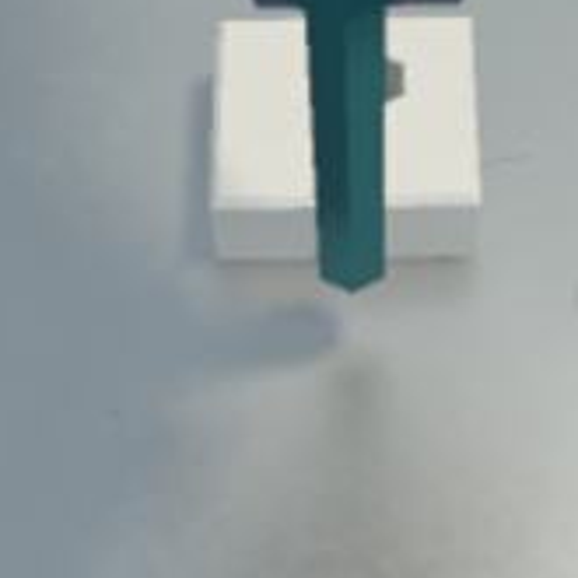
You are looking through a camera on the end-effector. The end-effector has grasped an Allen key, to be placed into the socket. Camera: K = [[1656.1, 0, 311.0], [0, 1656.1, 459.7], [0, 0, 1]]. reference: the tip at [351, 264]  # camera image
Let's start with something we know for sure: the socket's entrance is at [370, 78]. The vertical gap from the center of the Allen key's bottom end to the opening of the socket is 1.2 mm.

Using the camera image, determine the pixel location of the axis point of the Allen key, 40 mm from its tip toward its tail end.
[345, 27]
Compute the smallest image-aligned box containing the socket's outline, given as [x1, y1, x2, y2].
[336, 50, 403, 107]
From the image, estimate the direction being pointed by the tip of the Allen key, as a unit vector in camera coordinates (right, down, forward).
[0.04, 0.45, 0.89]
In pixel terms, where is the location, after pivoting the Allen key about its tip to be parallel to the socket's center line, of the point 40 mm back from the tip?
[347, 28]
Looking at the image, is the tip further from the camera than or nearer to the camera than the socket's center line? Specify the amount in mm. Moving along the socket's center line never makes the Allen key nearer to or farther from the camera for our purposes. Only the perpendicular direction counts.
Nearer, 28.0 mm
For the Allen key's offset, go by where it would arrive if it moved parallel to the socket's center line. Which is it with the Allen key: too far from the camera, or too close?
Too close to the camera, 28.0 mm.
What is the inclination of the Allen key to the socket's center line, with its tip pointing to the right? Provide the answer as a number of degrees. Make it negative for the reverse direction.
0
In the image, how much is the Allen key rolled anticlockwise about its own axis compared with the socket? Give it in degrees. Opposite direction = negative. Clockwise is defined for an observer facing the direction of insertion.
0
